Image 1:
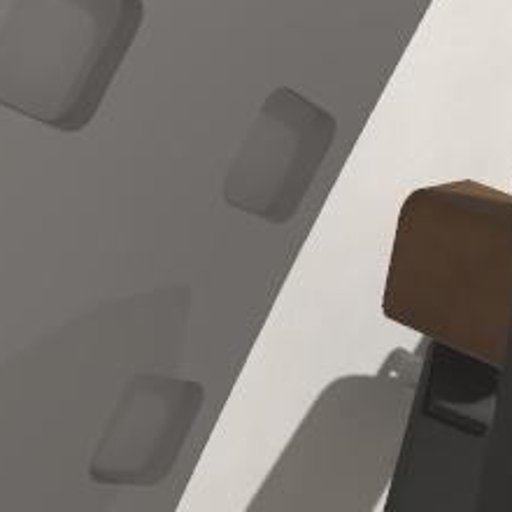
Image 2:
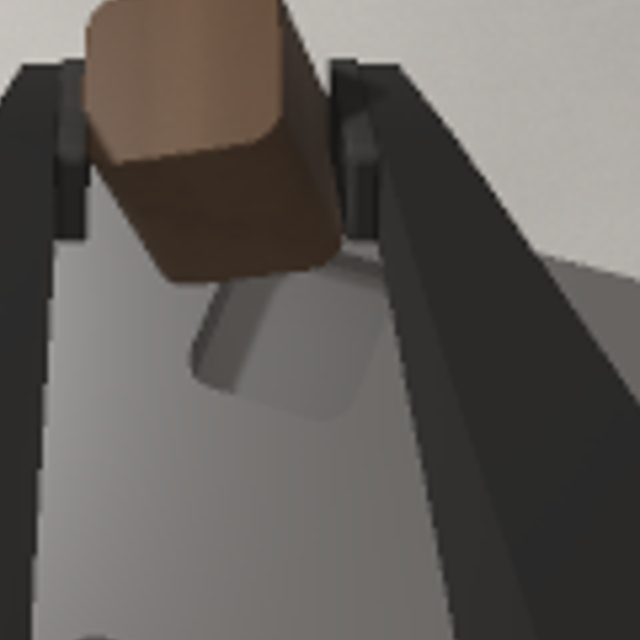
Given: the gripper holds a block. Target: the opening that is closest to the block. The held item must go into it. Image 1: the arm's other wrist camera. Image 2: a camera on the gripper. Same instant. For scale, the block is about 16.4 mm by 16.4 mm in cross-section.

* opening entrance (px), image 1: (281, 157)
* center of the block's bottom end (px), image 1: (429, 247)
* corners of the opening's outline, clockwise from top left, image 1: (275, 80), (342, 121), (287, 229), (214, 198)
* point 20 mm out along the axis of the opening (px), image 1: (391, 215)
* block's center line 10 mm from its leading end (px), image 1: (498, 275)
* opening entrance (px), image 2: (292, 323)
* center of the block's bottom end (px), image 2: (249, 194)
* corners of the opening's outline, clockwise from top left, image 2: (243, 223), (405, 268), (344, 429), (178, 377)
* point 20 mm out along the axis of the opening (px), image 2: (251, 226)
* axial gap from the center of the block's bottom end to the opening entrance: 27.0 mm
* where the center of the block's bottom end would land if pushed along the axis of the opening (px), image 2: (304, 328)
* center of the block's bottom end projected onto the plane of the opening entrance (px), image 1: (275, 166)

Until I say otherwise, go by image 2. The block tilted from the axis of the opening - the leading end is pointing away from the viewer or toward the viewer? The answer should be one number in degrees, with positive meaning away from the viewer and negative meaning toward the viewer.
-3

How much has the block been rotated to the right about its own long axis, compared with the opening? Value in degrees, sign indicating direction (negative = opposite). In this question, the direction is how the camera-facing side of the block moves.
23

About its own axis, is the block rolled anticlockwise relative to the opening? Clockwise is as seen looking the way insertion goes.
yes

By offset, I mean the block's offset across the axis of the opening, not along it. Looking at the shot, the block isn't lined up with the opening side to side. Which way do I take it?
Left

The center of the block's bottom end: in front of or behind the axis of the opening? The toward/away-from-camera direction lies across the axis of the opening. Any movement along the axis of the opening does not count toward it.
in front

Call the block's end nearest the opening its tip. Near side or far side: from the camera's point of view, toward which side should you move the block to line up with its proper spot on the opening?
Far side

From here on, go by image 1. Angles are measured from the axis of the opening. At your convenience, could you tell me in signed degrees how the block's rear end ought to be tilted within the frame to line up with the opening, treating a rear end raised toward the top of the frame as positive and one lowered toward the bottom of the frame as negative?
-5°

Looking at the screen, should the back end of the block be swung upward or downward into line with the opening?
downward
